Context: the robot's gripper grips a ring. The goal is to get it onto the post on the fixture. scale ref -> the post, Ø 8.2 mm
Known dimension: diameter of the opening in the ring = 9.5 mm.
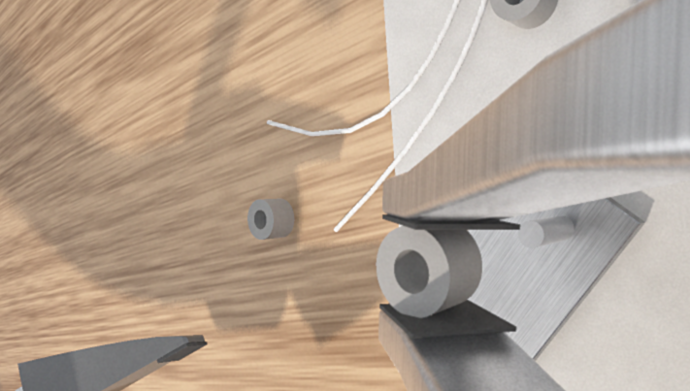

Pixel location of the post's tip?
(530, 234)
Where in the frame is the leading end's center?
(446, 261)
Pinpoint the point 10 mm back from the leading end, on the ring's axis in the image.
(420, 269)
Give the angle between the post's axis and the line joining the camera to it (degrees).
25
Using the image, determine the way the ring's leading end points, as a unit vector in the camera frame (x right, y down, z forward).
[0.61, -0.06, 0.79]
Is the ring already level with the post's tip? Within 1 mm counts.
no
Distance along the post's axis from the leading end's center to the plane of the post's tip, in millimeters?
44 mm
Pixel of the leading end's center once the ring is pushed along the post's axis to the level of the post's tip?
(527, 243)
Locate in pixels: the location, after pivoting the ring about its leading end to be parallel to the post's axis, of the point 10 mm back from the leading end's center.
(421, 267)
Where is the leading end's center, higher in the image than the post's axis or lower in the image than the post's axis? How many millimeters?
2 mm lower
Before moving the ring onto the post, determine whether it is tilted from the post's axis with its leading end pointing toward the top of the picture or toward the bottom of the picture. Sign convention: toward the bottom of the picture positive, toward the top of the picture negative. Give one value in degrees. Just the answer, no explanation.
-2
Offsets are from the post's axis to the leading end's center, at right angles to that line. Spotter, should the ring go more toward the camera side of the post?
Yes
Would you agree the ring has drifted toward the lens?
No
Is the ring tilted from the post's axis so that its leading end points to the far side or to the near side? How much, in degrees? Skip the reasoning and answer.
2 degrees to the near side
